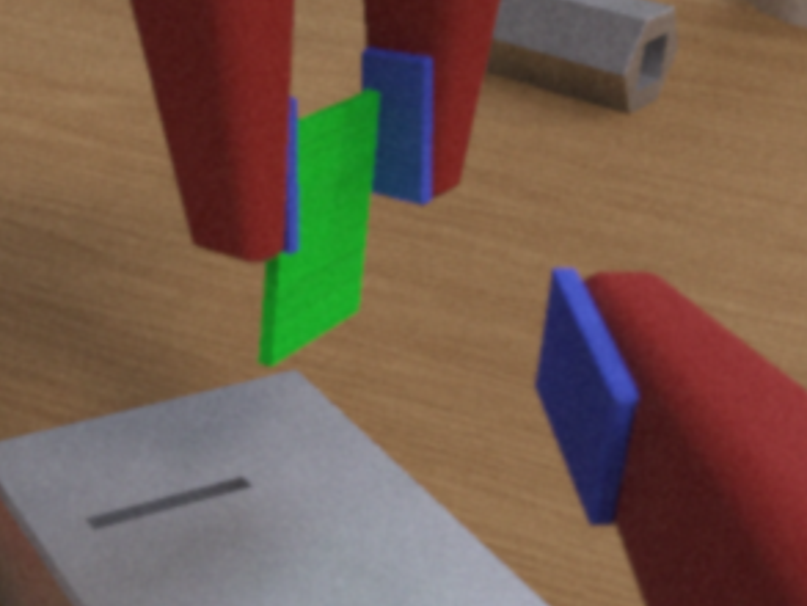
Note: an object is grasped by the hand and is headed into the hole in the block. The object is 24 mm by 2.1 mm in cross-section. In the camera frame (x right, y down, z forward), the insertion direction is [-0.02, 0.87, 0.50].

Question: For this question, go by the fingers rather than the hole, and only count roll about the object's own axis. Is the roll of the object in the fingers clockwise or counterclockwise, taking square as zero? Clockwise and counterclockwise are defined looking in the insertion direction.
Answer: counterclockwise
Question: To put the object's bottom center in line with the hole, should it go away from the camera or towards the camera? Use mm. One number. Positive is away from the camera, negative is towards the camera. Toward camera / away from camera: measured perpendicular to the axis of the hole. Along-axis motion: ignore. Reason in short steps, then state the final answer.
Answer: Bottom at (310, 337), hole at (170, 502)
Gap along the axis ≈ 23.8 mm
Pushed straight in, it lands at (298, 480)
Its miss has a component of 29.6 px away from the camera
Scale that way ≈ 4.11 px/mm
Offset = 29.6 / 4.11 = 7.2 mm
Answer: -7.2
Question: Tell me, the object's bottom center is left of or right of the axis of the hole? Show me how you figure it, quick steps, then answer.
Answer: Bottom at (310, 337), hole at (170, 502)
Gap along the axis ≈ 23.8 mm
Pushed straight in, it lands at (298, 480)
Its miss has a component of 127.0 px right
Scale that way ≈ 7.08 px/mm
Offset = 127.0 / 7.08 = 17.9 mm
Answer: right
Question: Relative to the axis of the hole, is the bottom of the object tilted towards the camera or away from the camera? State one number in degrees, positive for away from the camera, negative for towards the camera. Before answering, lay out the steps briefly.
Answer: Bottom at (310, 337)
30 mm back along its center line: (328, 124)
If it were straight, that would be at (327, 131)
The difference has a component of 9.2 px away from the camera
At about 3.02 px/mm, that's 9.2 / 3.02 = 3.0 mm
Its top leans asin(3.0 / 30) = 6° that way, so its bottom points towards the camera
Answer: -6
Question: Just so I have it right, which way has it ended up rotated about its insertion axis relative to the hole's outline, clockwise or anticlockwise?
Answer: Anticlockwise
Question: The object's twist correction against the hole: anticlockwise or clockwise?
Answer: The twist correction is clockwise.
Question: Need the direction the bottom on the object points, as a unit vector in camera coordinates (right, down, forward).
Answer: [-0.04, 0.91, 0.41]
